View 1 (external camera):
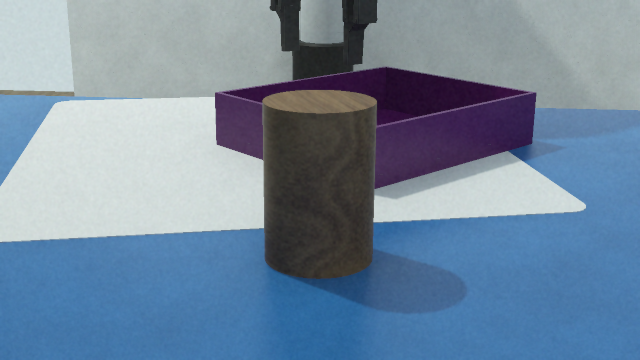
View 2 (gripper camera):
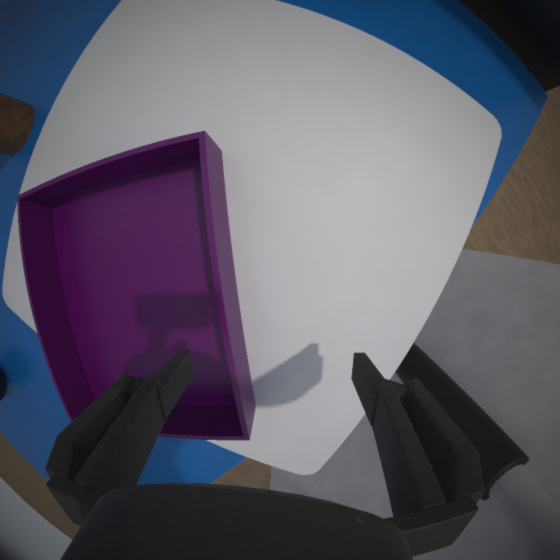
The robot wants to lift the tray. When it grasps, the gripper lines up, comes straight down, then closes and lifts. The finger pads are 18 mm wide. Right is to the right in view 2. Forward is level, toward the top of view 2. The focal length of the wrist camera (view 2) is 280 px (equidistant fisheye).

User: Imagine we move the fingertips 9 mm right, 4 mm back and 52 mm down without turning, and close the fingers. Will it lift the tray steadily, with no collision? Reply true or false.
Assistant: true

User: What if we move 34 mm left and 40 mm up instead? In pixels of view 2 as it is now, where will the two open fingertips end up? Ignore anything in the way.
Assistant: (109, 390) and (295, 407)

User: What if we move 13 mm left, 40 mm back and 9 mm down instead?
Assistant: (184, 406) and (323, 412)

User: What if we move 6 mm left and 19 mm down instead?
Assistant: (191, 350) and (336, 353)

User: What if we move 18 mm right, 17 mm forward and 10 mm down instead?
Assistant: (222, 333) and (379, 332)

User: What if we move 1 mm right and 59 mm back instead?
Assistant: (204, 437) and (343, 440)

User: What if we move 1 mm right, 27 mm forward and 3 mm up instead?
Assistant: (187, 323) and (360, 325)
